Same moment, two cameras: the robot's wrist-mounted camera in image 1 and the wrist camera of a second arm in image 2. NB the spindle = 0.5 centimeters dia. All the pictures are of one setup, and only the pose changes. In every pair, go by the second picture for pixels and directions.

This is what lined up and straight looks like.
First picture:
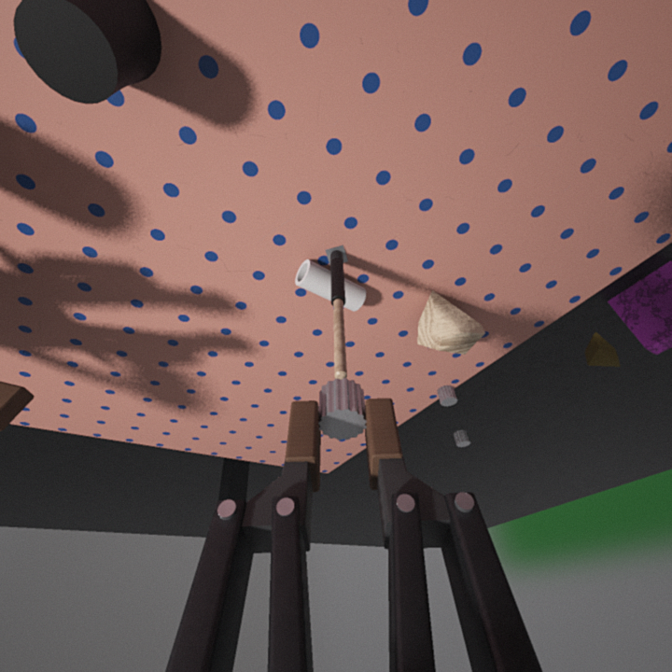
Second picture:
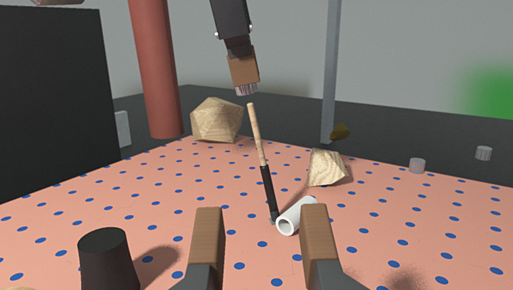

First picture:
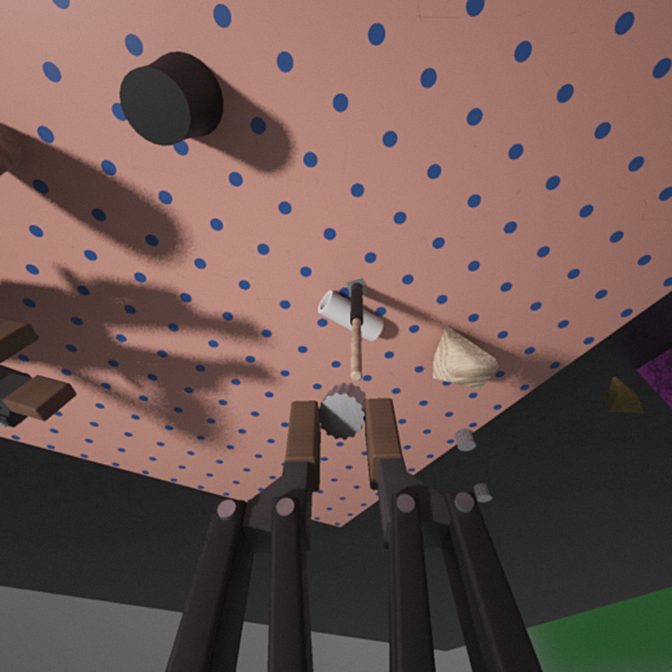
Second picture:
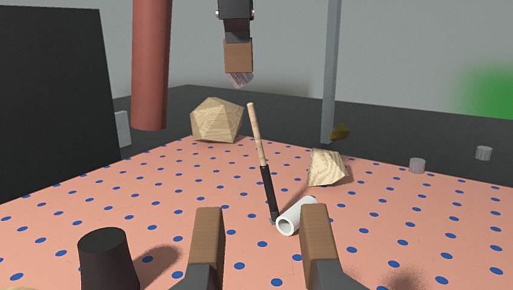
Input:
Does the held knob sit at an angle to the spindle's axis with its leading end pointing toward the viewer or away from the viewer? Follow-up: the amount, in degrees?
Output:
away, 6°
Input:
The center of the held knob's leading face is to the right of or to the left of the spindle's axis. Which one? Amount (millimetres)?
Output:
left, 0.3 mm
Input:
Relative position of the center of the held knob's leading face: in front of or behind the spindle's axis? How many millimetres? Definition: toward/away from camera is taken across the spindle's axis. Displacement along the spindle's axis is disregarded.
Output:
in front, 3.6 mm
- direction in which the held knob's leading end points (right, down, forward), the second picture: [0.53, 0.73, 0.43]

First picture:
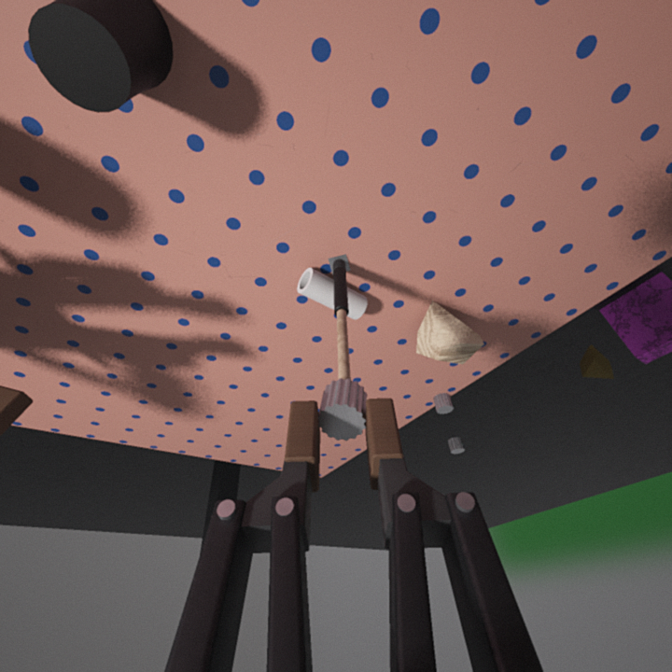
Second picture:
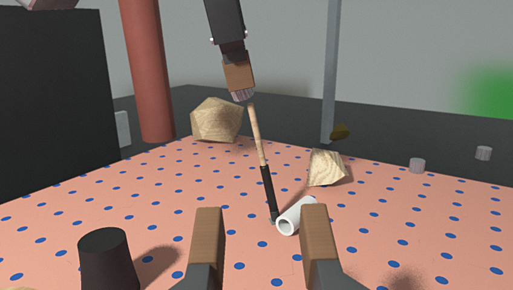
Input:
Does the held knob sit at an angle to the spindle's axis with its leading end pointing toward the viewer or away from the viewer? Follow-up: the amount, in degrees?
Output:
away, 7°
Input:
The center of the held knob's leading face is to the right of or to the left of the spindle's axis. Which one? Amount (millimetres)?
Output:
left, 3.2 mm
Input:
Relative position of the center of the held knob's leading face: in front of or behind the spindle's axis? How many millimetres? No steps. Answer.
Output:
0.0 mm
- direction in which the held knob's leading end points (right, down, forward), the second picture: [0.34, 0.81, 0.47]

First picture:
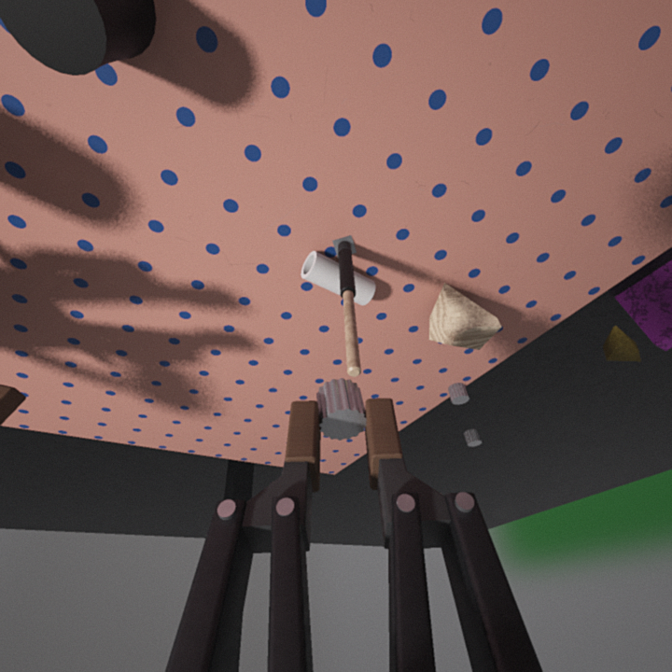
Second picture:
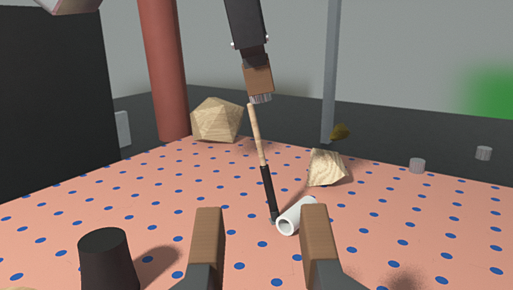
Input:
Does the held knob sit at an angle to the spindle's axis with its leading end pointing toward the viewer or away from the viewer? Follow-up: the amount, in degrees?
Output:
toward, 6°
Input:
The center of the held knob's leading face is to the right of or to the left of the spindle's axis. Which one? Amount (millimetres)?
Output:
right, 8.9 mm
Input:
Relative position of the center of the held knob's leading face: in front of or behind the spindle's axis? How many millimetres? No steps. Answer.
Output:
in front, 6.6 mm
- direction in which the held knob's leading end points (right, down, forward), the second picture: [0.20, 0.94, 0.27]

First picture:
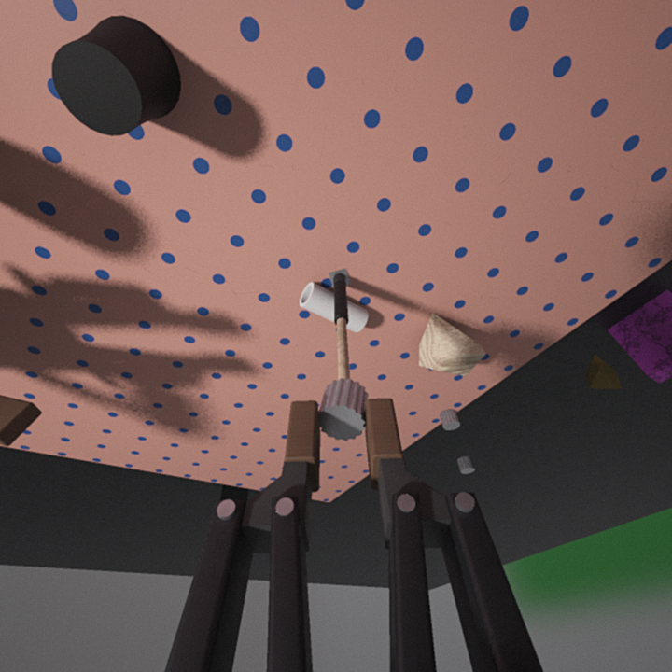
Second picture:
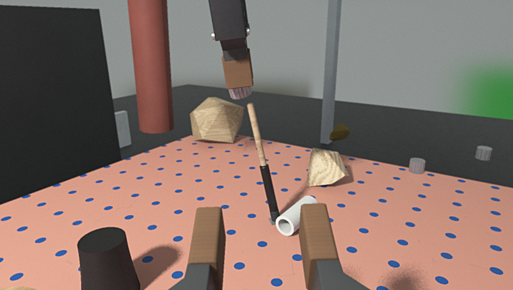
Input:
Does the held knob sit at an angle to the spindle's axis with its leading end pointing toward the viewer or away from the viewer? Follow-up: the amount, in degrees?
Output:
away, 9°
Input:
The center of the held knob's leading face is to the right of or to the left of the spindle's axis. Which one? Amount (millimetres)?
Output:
left, 4.9 mm
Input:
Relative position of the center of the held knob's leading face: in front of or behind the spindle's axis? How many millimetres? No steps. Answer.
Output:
behind, 0.7 mm
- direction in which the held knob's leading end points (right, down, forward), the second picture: [0.23, 0.83, 0.51]
